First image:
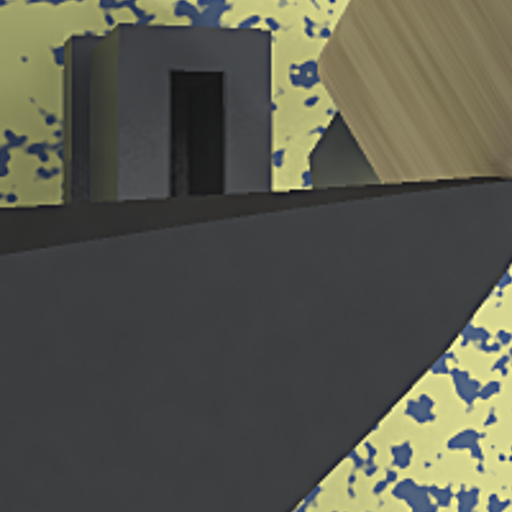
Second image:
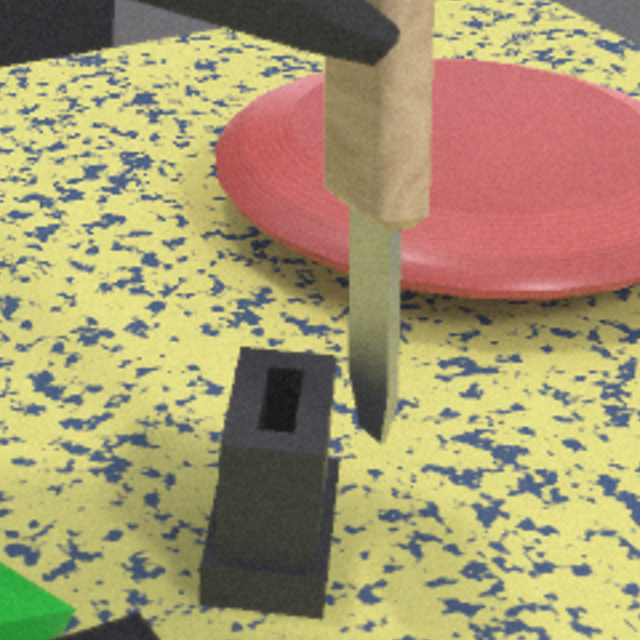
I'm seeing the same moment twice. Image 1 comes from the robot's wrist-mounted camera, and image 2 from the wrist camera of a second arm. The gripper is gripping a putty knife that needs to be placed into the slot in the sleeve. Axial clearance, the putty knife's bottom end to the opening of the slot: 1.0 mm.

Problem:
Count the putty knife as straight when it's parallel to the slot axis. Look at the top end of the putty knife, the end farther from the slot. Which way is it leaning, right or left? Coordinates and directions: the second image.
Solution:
Left
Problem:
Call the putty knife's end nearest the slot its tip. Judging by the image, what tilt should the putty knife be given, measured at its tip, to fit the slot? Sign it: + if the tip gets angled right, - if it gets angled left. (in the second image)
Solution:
-4°
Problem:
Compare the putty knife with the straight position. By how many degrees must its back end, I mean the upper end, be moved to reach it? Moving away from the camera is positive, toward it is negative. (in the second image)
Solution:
-11°
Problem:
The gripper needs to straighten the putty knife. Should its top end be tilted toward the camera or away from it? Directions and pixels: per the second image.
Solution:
toward
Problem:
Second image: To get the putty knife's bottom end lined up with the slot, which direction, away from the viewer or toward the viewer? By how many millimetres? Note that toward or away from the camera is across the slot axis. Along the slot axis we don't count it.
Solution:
away, 9.2 mm
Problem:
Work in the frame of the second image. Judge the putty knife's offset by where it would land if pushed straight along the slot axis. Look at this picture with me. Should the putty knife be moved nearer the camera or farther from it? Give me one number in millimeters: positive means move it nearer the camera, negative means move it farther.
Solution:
-9.2 mm
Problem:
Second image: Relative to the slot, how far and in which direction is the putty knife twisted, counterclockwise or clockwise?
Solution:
It's twisted 26° counterclockwise.
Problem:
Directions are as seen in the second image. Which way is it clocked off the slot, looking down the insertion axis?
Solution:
Counterclockwise
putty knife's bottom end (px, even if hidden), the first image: (334, 223)
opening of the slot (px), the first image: (197, 150)
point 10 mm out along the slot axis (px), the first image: (215, 142)
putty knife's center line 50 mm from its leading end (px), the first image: (436, 99)
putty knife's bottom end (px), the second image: (371, 434)
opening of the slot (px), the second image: (280, 398)
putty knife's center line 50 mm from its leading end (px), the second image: (376, 113)
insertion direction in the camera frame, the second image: [0.00, 0.85, 0.53]
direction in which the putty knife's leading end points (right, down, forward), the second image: [0.05, 0.94, 0.35]
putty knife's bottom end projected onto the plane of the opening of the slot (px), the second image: (371, 439)
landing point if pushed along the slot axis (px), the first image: (332, 223)
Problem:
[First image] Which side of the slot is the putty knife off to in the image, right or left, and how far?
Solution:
Right, 15.3 mm
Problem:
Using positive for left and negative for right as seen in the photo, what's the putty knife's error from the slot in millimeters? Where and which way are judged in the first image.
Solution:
-15.3 mm
